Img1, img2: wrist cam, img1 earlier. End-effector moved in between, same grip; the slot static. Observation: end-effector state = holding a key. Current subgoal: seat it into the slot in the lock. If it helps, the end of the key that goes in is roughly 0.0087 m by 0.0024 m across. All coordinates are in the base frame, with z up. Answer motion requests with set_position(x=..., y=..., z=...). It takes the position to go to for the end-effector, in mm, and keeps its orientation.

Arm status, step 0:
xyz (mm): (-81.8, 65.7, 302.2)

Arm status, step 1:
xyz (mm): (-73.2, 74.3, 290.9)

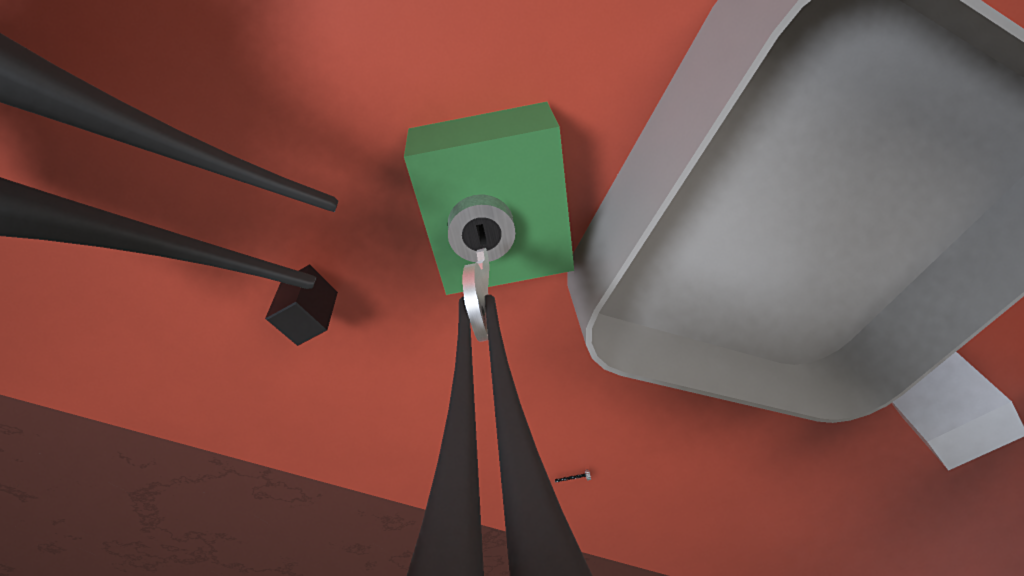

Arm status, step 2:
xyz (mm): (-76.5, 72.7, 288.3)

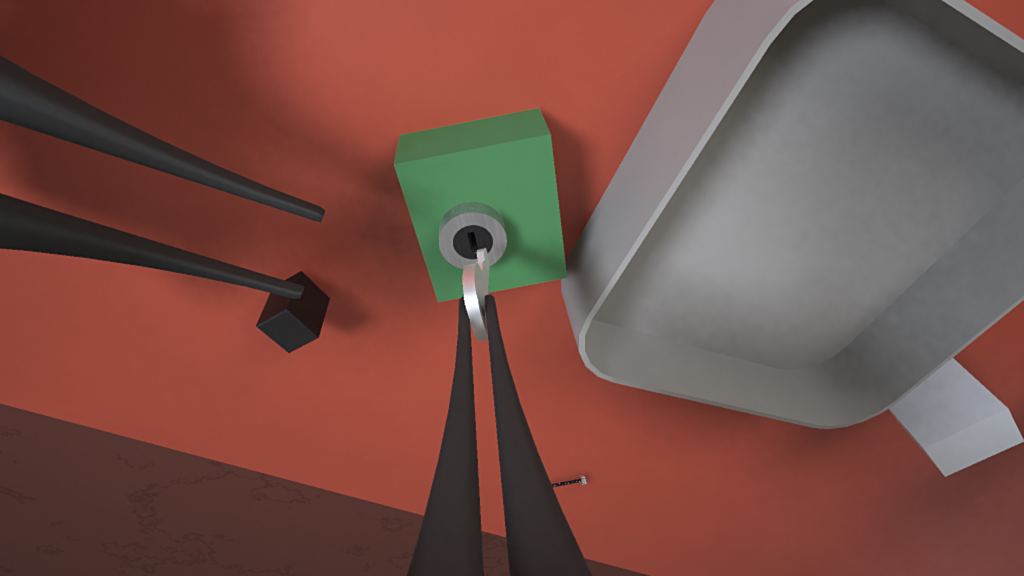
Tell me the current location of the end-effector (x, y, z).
(-76.5, 72.7, 288.3)
